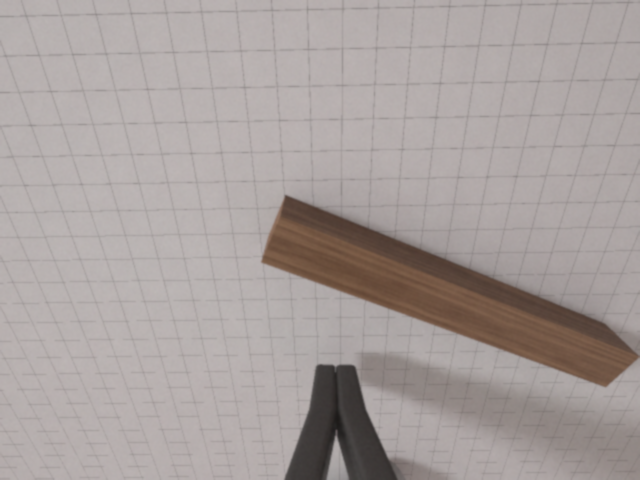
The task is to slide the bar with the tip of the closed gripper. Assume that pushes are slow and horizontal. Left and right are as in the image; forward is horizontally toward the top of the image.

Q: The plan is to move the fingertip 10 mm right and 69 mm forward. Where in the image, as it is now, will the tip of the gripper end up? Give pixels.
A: (373, 211)

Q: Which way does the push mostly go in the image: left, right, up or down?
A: up

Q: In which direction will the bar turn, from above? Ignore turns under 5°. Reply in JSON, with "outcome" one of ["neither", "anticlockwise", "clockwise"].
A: {"outcome": "clockwise"}

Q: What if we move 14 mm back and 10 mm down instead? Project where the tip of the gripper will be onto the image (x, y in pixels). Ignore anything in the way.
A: (333, 385)

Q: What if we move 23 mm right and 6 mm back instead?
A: (395, 391)
